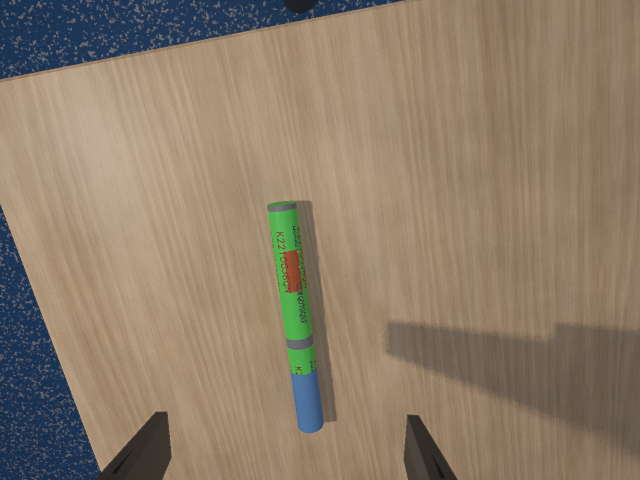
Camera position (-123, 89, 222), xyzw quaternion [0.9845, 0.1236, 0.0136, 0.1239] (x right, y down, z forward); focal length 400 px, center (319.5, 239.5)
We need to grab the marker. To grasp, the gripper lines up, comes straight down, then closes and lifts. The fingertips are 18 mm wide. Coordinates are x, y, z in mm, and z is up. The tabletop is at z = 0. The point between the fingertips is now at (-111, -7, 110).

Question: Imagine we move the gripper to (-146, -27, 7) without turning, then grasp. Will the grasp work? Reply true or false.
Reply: false

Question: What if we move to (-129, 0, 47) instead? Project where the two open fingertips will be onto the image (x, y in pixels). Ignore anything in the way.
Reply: (181, 318) and (345, 320)

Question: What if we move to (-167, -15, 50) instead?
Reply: (94, 331) and (259, 334)
